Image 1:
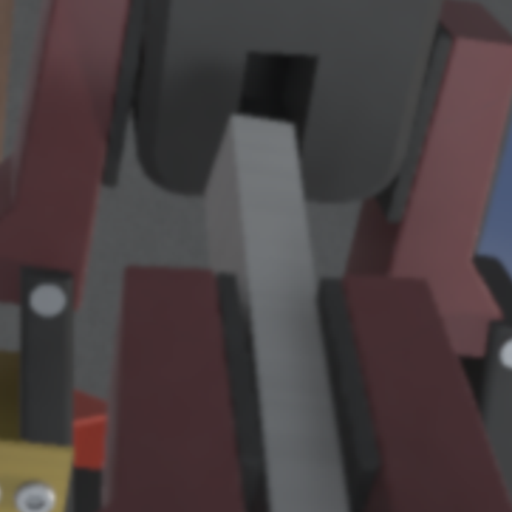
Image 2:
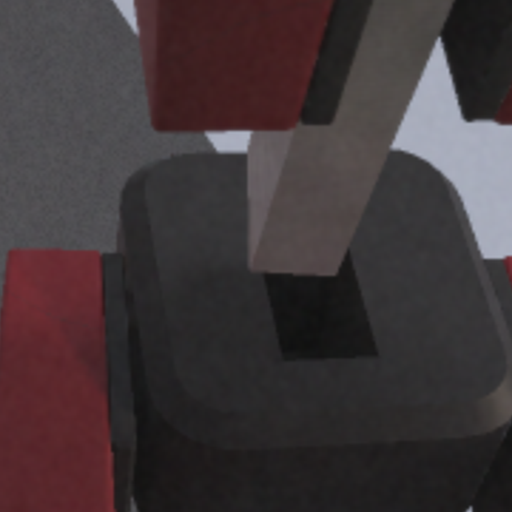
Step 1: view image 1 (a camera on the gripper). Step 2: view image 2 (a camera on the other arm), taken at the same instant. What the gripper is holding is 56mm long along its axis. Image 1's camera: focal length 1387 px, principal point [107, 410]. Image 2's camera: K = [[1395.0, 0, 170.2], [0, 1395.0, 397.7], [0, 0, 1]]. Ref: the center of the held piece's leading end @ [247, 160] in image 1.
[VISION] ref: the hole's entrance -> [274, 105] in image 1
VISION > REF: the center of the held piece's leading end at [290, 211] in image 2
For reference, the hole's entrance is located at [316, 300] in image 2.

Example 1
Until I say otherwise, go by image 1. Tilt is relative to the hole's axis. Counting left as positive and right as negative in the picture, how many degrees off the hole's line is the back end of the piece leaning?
5°
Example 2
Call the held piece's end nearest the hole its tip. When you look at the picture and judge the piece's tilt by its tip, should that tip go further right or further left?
The tip should go further left.
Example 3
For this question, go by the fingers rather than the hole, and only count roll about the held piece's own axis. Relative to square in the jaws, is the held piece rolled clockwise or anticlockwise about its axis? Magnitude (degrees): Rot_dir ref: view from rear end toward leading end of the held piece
7 deg clockwise
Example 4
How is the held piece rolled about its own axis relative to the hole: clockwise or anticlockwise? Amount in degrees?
7 deg clockwise
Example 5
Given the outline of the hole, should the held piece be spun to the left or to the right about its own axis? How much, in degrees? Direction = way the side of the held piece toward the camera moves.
7 deg left
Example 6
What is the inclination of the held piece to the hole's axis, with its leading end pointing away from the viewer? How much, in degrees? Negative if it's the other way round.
-11
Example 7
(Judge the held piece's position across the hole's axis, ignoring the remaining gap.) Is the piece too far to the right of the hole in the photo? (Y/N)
N
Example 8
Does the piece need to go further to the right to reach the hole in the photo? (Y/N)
Y
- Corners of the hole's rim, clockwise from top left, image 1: [247, 50], [319, 55], [300, 157], [231, 153]
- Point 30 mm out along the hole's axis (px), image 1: [312, 233]
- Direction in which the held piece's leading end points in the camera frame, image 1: [-0.01, -0.77, 0.63]
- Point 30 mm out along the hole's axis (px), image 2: [387, 39]
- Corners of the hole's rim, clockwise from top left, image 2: [256, 246], [347, 243], [379, 356], [283, 361]
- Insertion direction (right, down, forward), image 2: [-0.10, 0.60, 0.80]
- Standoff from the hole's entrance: 12.8 mm
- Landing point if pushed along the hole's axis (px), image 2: [267, 310]
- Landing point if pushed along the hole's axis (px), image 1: [235, 110]
